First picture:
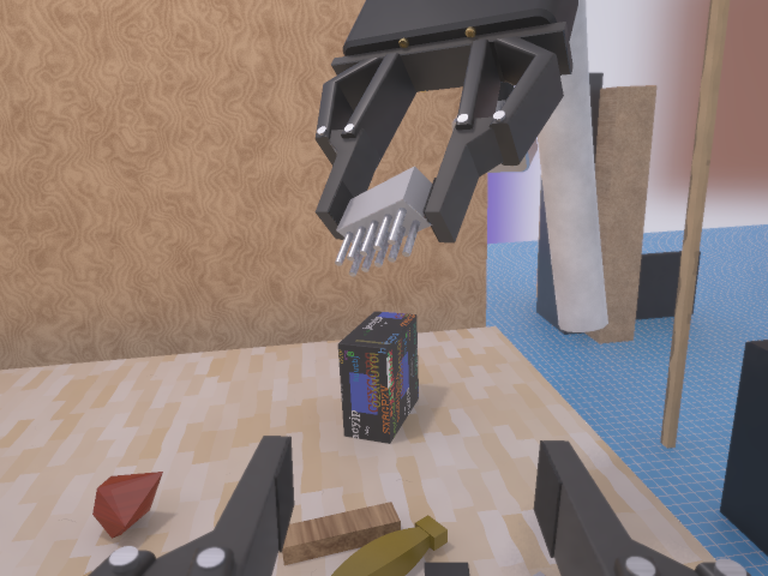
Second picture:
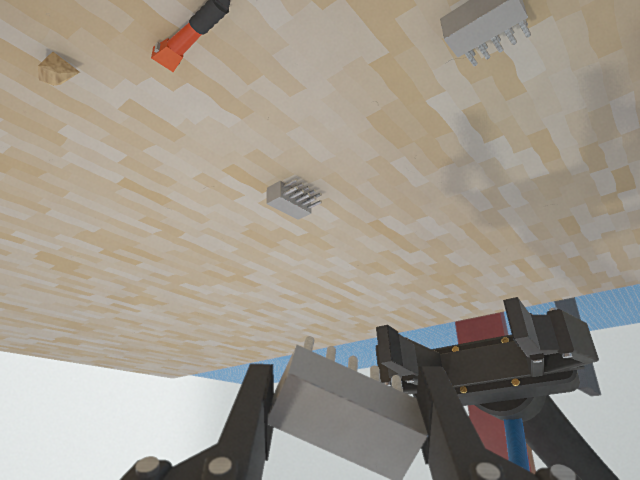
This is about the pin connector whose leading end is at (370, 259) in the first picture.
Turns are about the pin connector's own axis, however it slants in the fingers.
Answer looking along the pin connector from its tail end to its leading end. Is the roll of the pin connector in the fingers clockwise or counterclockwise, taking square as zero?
clockwise
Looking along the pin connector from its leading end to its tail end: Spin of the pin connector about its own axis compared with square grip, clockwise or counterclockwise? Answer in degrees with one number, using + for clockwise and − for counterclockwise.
-24
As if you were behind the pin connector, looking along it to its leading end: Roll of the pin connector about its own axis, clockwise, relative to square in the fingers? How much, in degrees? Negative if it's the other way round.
24
